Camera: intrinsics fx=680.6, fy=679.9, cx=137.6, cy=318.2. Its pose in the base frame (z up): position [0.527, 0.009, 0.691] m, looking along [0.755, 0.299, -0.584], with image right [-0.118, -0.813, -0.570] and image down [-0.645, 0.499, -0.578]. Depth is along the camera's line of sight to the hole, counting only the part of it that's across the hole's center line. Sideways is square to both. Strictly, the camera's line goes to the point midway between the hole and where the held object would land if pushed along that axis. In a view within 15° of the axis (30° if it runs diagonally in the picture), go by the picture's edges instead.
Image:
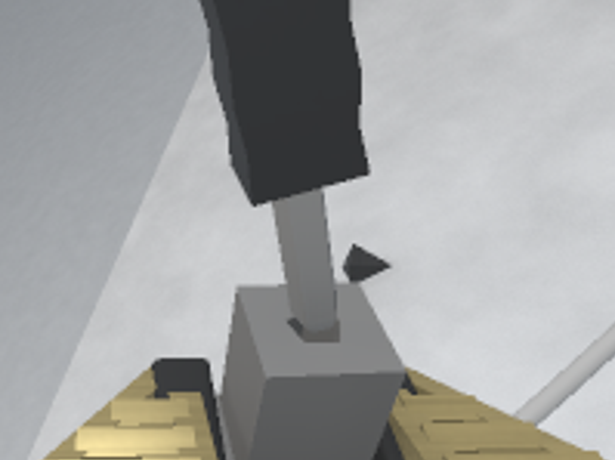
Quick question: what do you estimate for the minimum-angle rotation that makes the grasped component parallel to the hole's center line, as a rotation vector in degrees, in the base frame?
[16, -7, -5]

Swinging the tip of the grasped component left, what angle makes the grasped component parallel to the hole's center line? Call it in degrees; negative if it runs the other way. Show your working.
Tip at (317, 322)
20 mm back along its center line: (286, 108)
If it were straight, that would be at (373, 110)
The difference has a component of 85.7 px left
At about 14.0 px/mm, that's 85.7 / 14.0 = 6.1 mm
Its tail end leans asin(6.1 / 20) = 18° that way, so its tip points right
So: 18

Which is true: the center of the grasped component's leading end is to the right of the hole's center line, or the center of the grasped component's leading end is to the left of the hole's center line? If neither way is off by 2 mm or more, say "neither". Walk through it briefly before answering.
Tip at (317, 322), hole at (316, 325)
Gap along the axis ≈ 0.6 mm
Pushed straight in, it lands at (316, 327)
Its miss has a component of 1.0 px right
Scale that way ≈ 11.35 px/mm
Offset = 1.0 / 11.35 = 0.1 mm
So: neither

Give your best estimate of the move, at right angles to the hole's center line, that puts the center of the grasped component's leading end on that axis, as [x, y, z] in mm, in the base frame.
[0.2, 0.0, 0.0]

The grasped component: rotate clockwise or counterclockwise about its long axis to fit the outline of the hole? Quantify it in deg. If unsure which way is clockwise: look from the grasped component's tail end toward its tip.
0°
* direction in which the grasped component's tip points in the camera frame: [0.26, 0.80, 0.54]
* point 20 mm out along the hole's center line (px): (370, 116)
